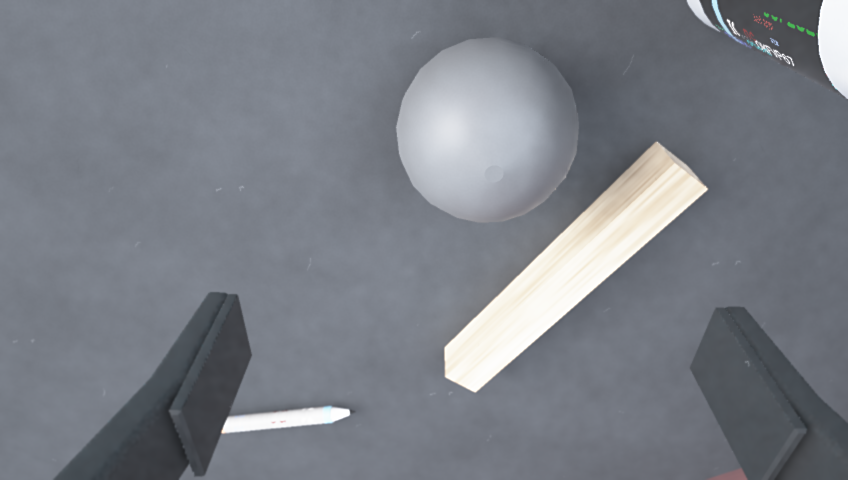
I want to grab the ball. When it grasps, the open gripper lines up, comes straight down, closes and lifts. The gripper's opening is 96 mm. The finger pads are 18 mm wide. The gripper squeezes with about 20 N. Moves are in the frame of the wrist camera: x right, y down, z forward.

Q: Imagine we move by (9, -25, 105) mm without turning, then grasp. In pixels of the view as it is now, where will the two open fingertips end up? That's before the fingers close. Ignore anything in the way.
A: (352, 221) and (588, 228)

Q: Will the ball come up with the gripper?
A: No

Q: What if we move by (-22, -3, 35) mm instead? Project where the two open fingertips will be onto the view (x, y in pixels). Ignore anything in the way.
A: (210, 295) and (557, 305)

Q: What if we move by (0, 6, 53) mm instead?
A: (302, 317) and (611, 326)
